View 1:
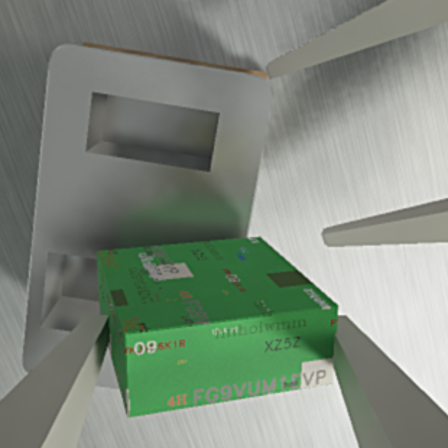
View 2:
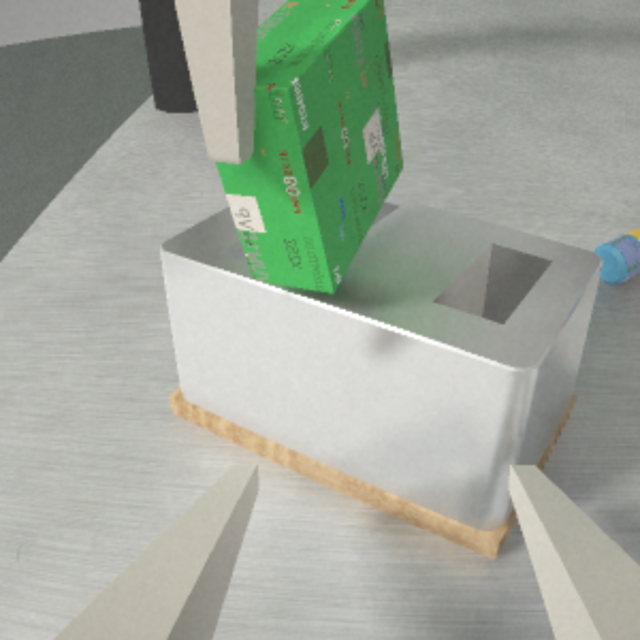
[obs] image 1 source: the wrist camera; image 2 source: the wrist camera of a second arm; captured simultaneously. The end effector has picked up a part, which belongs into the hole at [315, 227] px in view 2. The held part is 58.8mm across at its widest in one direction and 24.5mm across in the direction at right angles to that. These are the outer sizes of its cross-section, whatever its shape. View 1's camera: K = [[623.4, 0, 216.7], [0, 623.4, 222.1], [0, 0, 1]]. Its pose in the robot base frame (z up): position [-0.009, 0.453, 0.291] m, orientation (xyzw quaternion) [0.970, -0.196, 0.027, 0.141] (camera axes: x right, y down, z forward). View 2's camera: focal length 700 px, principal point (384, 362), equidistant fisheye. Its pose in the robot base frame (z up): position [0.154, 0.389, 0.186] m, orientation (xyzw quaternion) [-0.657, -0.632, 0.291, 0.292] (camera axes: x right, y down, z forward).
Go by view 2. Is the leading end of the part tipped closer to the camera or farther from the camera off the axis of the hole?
farther
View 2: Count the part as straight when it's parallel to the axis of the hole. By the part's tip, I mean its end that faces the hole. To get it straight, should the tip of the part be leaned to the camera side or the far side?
Lean it 14° to the camera side.
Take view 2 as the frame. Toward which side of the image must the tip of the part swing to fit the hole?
Left
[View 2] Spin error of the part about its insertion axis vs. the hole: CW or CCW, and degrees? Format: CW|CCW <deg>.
CCW 9
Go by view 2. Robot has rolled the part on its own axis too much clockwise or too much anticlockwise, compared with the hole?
anticlockwise
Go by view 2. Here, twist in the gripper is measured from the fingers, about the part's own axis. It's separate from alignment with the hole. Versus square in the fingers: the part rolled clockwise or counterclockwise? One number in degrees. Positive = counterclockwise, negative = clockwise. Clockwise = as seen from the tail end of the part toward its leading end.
0
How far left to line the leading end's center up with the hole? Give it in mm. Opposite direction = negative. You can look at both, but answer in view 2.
+5.8
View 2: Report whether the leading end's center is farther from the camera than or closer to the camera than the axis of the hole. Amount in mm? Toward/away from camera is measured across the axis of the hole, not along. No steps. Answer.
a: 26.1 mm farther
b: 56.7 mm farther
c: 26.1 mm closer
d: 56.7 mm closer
c
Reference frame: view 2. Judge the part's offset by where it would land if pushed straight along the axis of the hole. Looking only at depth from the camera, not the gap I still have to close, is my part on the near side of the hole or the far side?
It's on the near side.
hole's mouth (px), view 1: (128, 302)
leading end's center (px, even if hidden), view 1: (181, 275)
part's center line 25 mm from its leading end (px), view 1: (199, 304)
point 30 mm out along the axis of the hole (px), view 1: (116, 335)
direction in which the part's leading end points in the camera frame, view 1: [-0.29, -0.29, 0.91]
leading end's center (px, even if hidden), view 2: (333, 220)
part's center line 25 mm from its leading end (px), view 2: (319, 151)
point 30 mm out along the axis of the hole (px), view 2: (315, 143)
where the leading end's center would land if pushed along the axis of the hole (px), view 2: (333, 262)
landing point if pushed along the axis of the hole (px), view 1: (183, 263)
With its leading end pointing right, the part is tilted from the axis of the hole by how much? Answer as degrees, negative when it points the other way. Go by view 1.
-17
